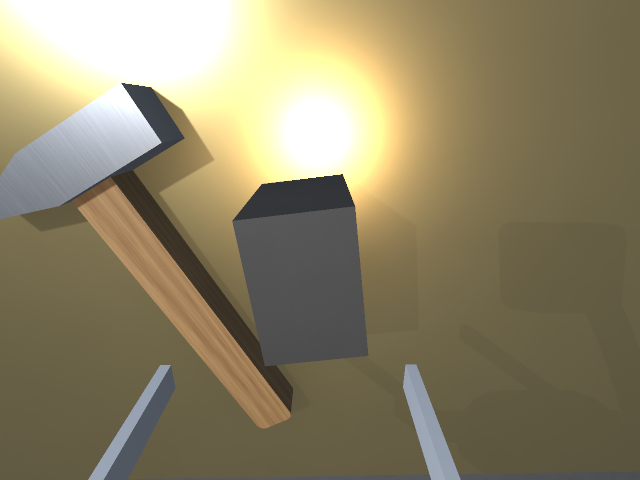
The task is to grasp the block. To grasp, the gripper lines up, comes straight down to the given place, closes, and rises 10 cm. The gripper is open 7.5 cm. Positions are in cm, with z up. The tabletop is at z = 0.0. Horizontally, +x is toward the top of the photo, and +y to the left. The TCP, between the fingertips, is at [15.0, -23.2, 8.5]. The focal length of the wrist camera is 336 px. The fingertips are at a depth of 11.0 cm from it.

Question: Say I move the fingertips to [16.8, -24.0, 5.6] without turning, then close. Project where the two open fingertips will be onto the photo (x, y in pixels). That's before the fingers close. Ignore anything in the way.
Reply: [218, 283] and [411, 283]

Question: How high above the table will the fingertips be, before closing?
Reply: 5.6 cm

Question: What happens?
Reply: It's held firmly, and lifts cleanly.
